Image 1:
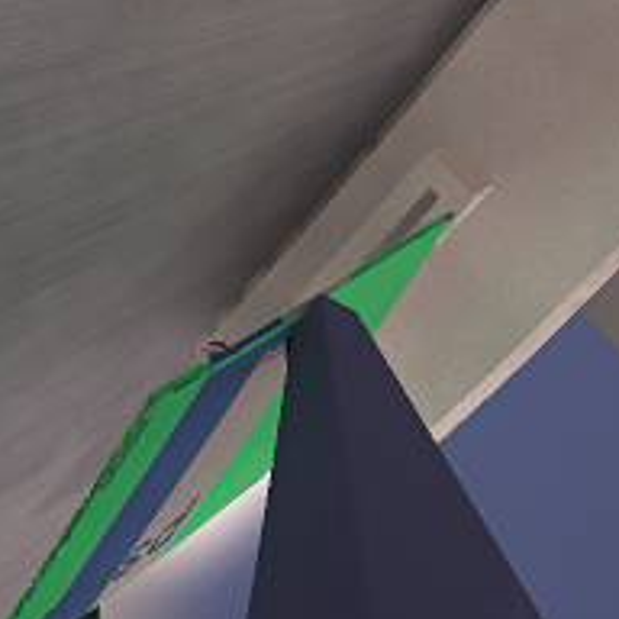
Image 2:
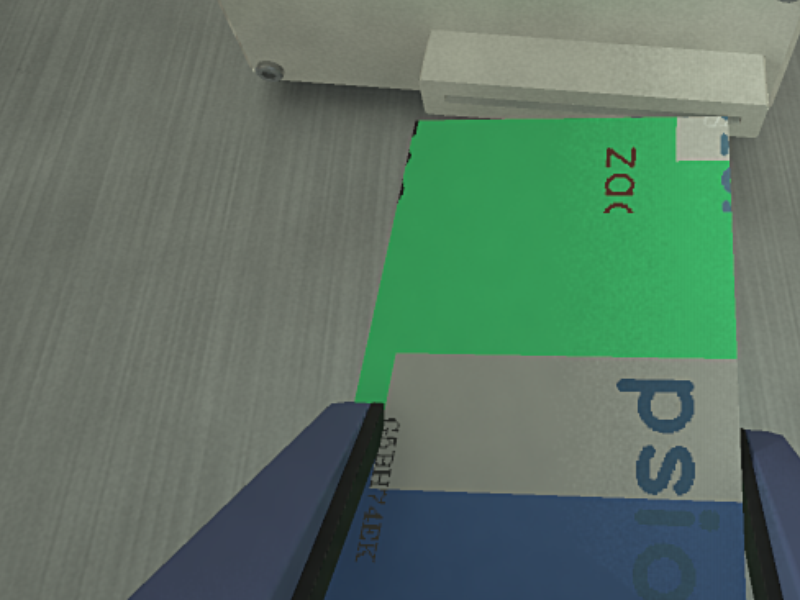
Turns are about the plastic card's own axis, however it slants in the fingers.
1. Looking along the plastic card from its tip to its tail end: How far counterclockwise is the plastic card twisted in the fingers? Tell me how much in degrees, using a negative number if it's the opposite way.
-10
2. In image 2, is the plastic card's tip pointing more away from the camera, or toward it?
Away
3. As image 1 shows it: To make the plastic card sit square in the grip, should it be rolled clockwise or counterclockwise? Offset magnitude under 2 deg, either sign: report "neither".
Clockwise
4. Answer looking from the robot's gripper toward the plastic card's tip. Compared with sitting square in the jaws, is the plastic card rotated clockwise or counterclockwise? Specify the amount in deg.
10 deg counterclockwise
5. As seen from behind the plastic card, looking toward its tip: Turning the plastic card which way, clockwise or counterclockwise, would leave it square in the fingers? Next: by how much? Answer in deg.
10 deg clockwise
